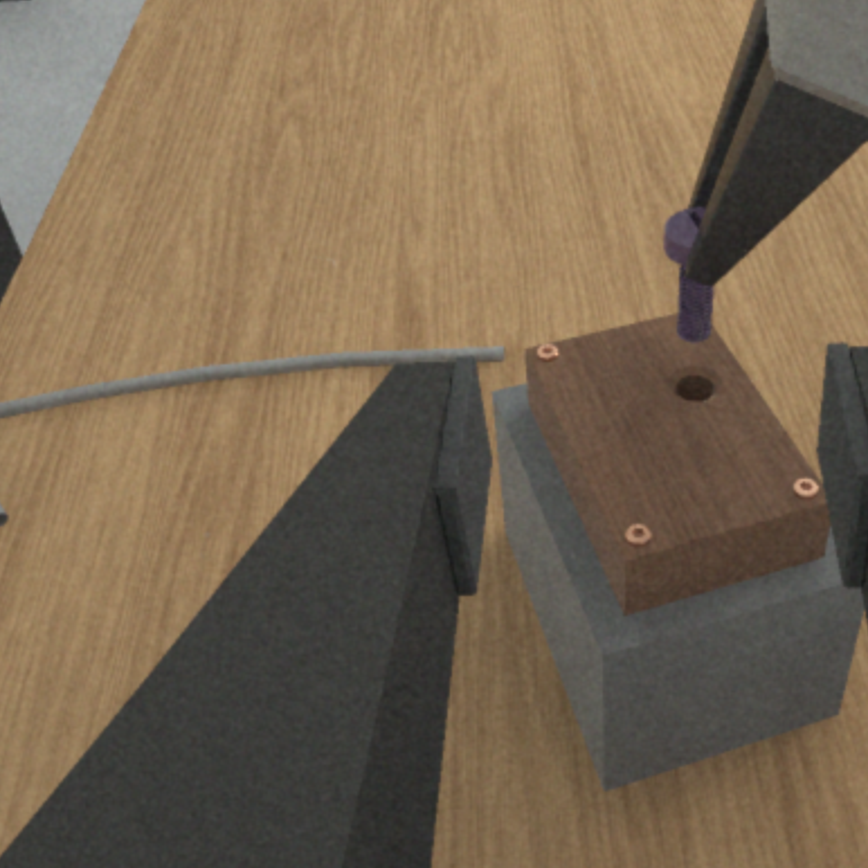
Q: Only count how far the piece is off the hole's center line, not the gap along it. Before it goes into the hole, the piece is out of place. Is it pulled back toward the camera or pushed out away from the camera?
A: Pushed out
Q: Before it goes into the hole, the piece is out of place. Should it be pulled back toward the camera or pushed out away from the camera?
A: Pulled back
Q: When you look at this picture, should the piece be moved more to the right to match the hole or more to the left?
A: right
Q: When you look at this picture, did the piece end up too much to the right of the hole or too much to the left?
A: left
